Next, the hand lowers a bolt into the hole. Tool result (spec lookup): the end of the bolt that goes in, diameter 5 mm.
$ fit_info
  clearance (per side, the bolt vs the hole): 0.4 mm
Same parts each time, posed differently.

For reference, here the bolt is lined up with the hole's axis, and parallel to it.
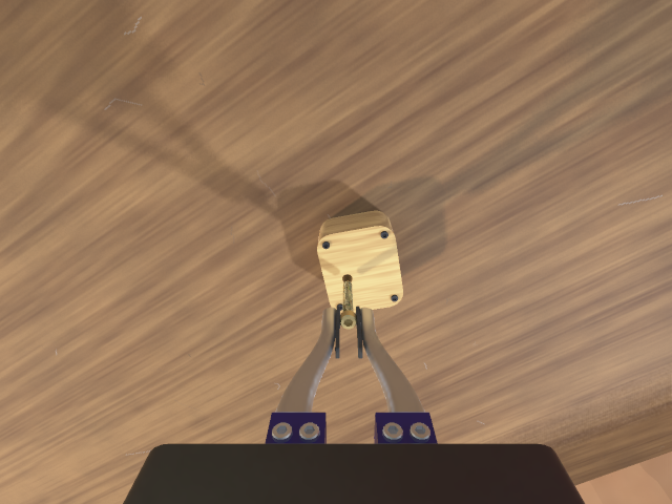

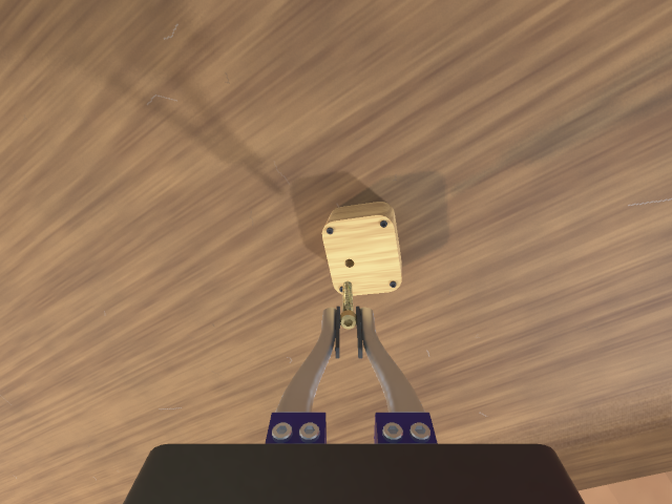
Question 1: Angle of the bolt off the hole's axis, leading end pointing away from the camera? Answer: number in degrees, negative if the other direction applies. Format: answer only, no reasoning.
+3
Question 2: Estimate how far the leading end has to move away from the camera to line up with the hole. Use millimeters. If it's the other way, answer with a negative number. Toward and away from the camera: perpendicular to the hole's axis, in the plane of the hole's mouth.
+1
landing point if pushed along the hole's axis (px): (352, 263)
